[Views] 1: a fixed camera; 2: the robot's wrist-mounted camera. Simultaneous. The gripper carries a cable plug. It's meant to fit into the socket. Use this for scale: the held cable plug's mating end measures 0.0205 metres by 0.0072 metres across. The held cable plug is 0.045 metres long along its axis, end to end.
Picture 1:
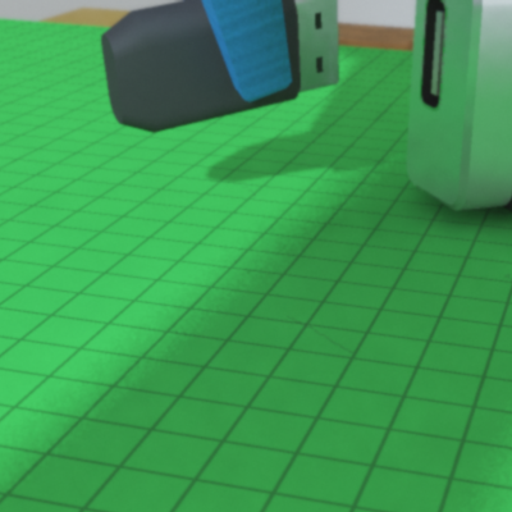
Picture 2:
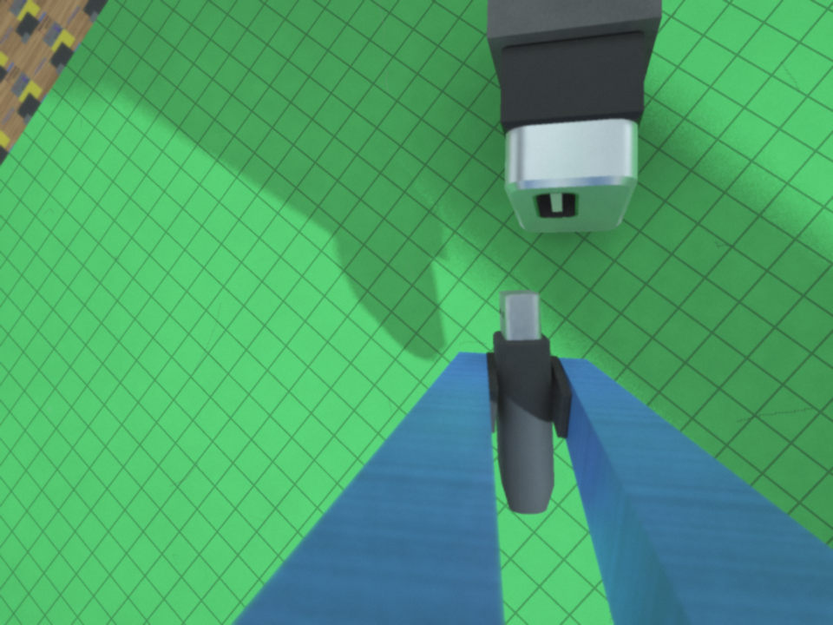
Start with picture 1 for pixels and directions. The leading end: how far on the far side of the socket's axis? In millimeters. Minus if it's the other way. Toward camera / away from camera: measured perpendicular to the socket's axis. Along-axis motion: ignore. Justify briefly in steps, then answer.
Picture 1: leading end at [330, 32], socket at [433, 53]
Picture 2: leading end at [517, 292], socket at [556, 206]
Let g be the gap along the axis, d the offset away from picture 1's camera, and s the offset downward in picture 1
s ≈ -5.0 mm
In picture 1 it looks 20.0 mm out along the axis: 0.88 g + 0.48 d + 0.01 s = 20.0
In picture 2 it looks -7.7 mm across the axis (right is positive): -0.98 d + 0.22 s = -7.7
Solving: g = 19.1 mm, d = 6.7 mm
Answer: 6.7
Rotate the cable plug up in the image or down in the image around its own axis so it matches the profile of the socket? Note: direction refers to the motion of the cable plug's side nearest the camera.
Up
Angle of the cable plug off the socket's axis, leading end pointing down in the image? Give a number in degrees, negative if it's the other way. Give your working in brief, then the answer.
Leading end at [330, 32]
30 mm back along its center line: [188, 63]
If it were straight, that would be at [184, 38]
The difference has a component of 24.9 px down in the image
At about 5.44 px/mm, that's 24.9 / 5.44 = 4.6 mm
Its tail end leans asin(4.6 / 30) = 9° that way, so its leading end points up in the image
Answer: -9
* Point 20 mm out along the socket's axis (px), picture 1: [341, 58]
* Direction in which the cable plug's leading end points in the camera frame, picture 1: [0.90, -0.28, 0.35]
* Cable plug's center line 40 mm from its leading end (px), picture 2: [524, 474]
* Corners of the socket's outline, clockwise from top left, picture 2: [534, 194], [575, 192], [575, 216], [540, 217]
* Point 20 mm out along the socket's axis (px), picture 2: [555, 297]
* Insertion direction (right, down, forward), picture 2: [0.03, -1.00, 0.06]
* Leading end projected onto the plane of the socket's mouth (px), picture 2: [519, 203]
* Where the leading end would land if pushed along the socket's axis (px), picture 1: [416, 29]
